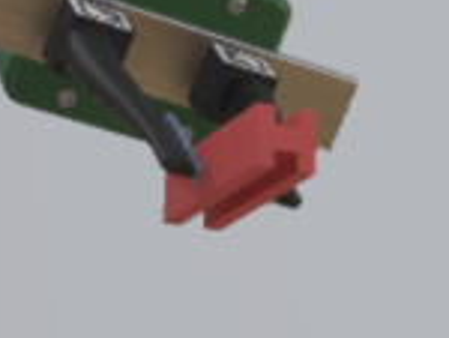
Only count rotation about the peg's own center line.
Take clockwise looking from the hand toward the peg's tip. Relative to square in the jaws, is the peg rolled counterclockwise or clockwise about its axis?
clockwise
